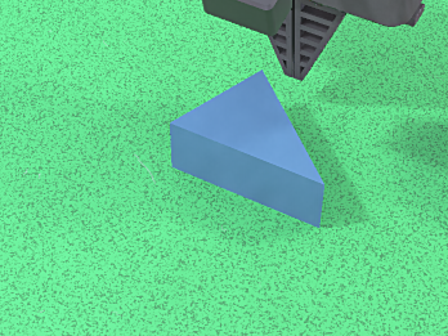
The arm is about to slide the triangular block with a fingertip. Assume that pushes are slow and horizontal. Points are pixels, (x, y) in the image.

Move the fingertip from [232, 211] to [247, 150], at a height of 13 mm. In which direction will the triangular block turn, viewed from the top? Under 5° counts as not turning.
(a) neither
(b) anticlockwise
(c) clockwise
a
